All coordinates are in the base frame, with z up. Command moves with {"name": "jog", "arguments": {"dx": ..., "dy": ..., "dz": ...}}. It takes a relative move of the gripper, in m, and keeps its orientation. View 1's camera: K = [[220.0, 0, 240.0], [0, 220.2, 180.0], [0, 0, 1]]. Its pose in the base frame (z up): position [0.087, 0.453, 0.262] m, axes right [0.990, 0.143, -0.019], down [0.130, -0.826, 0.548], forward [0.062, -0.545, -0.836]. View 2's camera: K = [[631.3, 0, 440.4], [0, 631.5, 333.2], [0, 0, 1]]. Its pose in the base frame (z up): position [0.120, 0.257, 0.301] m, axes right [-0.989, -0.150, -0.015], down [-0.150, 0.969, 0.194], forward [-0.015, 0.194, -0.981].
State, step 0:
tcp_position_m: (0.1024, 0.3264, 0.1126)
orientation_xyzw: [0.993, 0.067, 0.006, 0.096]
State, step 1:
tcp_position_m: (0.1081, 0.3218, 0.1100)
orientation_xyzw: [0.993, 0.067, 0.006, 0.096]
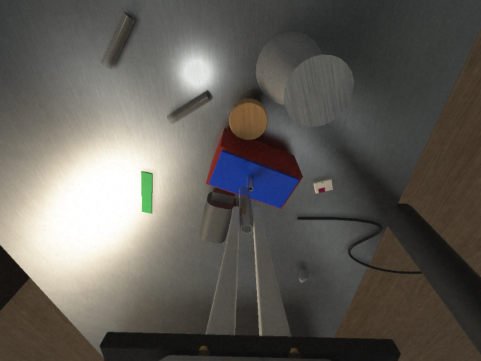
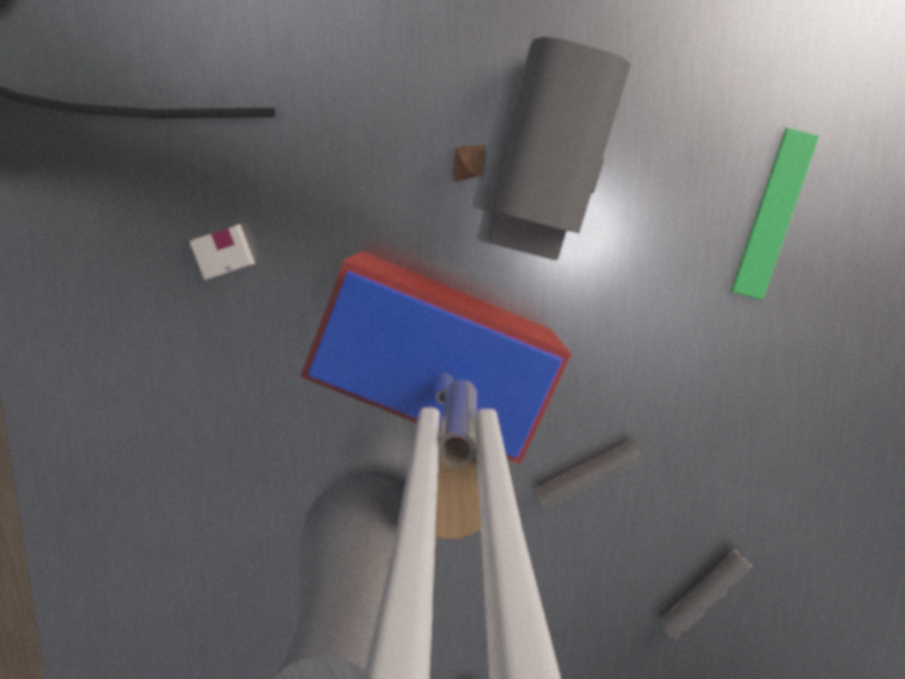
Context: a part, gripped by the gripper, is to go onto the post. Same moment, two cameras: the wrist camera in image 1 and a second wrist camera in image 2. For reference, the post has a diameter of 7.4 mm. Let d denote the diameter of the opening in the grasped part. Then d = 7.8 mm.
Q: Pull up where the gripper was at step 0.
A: (0.1024, 0.3264, 0.1126)

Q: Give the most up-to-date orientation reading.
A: [0.993, 0.067, 0.006, 0.096]

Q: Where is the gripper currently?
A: (0.1081, 0.3218, 0.1100)

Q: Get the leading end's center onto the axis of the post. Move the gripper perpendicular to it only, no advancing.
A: {"name": "jog", "arguments": {"dx": 0.0060, "dy": 0.0023, "dz": 0.0000}}

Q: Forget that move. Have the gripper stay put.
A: {"name": "jog", "arguments": {"dx": 0.0000, "dy": 0.0000, "dz": 0.0000}}
